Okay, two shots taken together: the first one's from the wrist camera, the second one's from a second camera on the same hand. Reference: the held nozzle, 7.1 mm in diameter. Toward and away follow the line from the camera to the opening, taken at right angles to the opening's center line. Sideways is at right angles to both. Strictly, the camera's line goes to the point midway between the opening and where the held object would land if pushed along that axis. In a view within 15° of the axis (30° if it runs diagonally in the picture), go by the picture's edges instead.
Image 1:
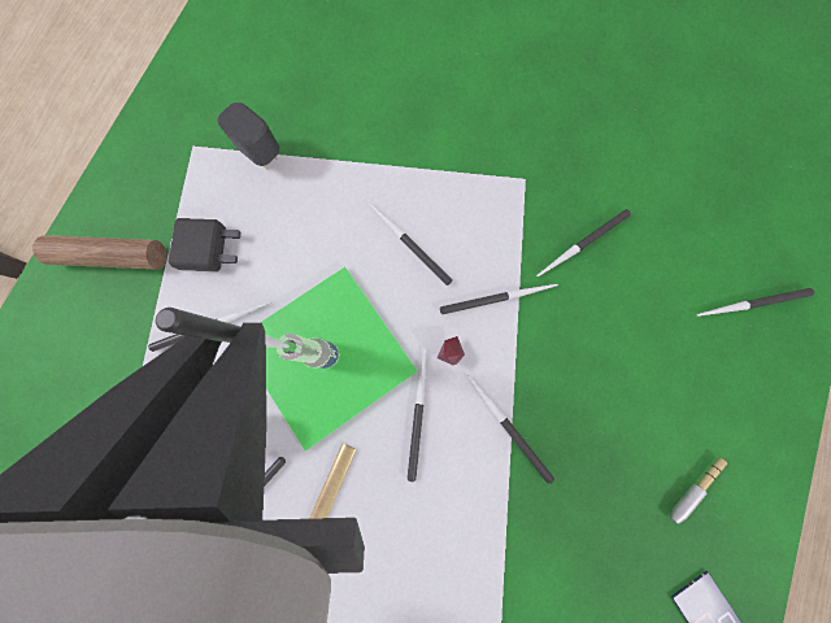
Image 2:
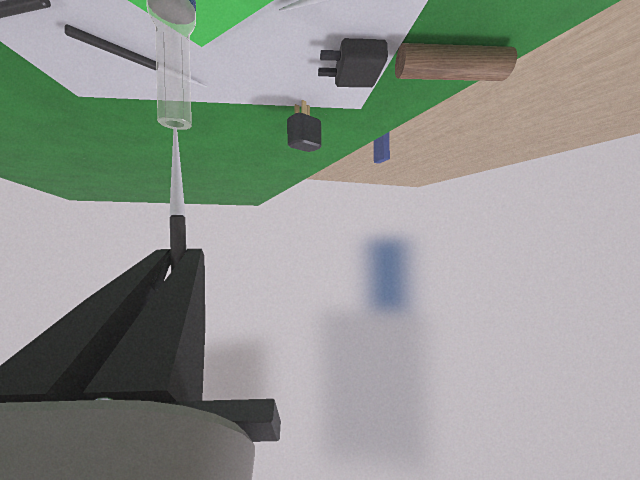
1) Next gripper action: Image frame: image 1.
It's lined up and straight, so guide it straight in.
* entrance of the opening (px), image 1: (289, 346)
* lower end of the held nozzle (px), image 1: (288, 346)
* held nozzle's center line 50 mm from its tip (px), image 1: (248, 337)
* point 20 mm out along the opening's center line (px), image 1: (276, 343)
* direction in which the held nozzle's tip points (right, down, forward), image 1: [-0.01, 0.17, 0.99]
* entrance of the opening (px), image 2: (175, 124)
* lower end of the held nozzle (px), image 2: (175, 127)
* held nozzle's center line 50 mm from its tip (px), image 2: (177, 228)
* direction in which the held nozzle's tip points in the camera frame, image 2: [-0.02, -1.00, -0.01]
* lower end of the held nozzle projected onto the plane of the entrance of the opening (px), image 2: (175, 124)
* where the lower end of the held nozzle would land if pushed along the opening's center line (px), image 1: (289, 346)
